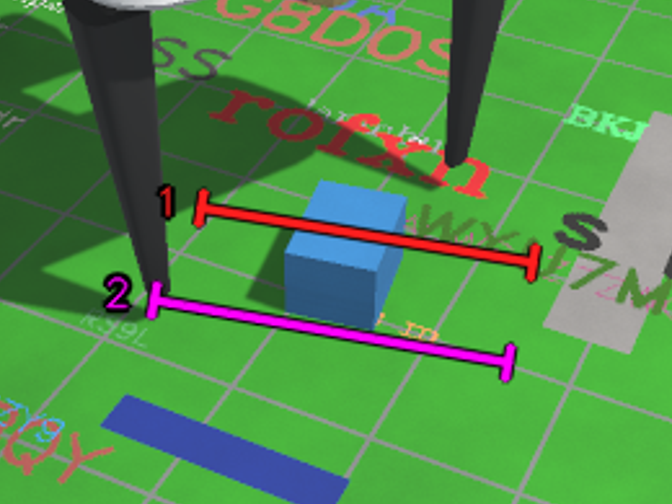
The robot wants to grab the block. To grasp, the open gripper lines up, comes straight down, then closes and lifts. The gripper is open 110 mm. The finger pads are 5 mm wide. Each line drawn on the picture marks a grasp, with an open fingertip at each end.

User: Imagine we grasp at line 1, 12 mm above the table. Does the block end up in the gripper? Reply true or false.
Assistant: true
